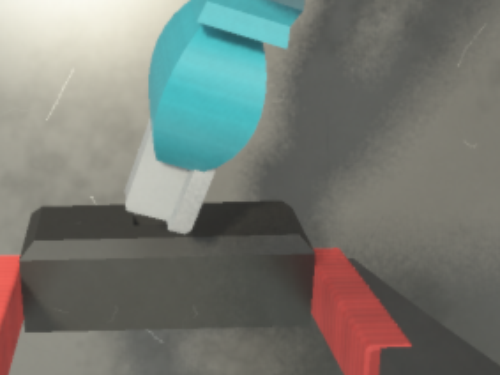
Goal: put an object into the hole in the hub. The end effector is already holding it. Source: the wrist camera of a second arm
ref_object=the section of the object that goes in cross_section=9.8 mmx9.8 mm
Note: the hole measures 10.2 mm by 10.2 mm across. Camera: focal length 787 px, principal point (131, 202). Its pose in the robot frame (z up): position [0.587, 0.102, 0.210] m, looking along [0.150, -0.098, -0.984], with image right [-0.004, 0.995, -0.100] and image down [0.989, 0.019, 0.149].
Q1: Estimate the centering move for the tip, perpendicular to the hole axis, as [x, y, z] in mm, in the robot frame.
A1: [-4.3, 0.2, -17.2]

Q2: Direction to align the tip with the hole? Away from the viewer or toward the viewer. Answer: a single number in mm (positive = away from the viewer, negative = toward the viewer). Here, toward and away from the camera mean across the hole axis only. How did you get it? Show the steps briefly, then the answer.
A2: Tip at (154, 211), hole at (163, 218)
Gap along the axis ≈ 9.0 mm
Pushed straight in, it lands at (154, 265)
Its miss has a component of 46.5 px toward the viewer
Scale that way ≈ 2.63 px/mm
Offset = 46.5 / 2.63 = 17.7 mm
Answer: 17.7

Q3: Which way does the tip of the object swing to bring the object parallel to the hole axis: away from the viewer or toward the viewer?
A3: toward

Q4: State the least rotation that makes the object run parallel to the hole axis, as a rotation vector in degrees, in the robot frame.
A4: [5, -5, 19]

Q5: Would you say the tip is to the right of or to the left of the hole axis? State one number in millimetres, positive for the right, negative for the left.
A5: -1.4

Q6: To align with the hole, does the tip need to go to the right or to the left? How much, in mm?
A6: 1.4 mm right

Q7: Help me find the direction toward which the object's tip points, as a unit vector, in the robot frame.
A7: [0.89, -0.33, -0.32]
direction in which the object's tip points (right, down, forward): [-0.30, 0.83, 0.48]
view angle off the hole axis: 66°
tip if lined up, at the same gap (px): (163, 169)
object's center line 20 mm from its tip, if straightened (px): (153, 78)
